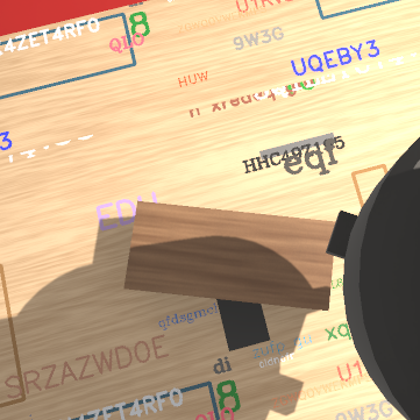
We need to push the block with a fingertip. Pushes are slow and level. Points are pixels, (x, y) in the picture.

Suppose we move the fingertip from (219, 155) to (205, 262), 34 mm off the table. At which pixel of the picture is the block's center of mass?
(234, 258)

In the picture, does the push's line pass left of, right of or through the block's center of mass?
Left of it

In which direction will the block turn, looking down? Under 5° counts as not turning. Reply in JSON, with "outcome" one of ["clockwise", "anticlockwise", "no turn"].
{"outcome": "anticlockwise"}
